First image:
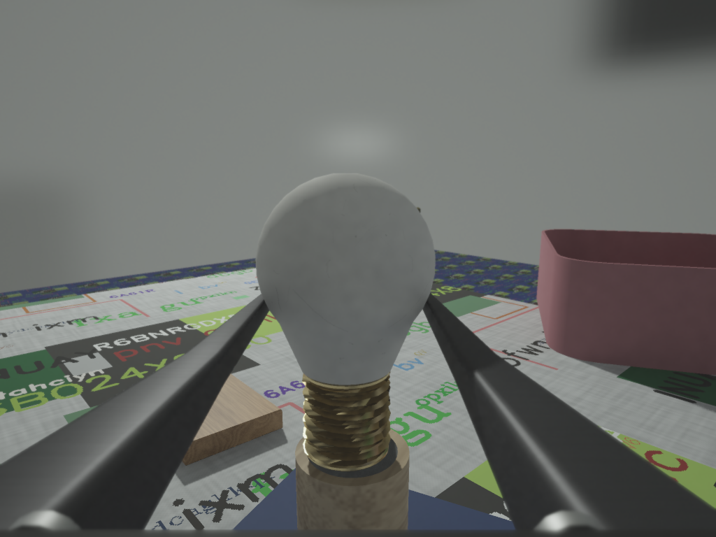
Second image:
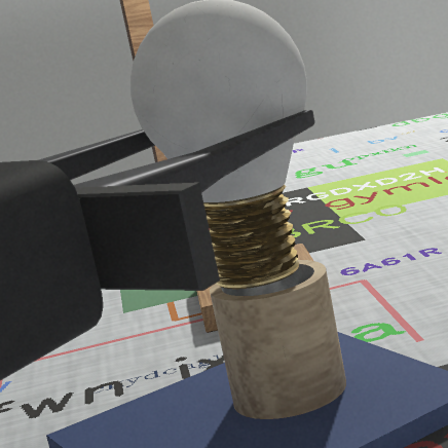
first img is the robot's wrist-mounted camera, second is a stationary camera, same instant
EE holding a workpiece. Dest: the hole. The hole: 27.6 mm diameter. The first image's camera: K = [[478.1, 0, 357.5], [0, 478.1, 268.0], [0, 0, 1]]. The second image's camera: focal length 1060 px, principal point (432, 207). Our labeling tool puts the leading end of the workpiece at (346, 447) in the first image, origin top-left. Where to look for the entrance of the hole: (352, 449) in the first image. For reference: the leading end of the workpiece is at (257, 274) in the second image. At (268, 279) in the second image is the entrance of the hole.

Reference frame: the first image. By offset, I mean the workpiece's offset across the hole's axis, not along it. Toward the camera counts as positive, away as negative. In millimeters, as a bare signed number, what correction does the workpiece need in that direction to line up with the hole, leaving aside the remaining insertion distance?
-2.5
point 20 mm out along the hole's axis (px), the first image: (352, 388)
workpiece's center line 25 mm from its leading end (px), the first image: (346, 368)
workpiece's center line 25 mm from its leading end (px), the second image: (241, 192)
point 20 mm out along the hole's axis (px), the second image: (255, 214)
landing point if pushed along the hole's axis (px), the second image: (258, 282)
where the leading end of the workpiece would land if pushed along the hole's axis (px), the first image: (346, 454)
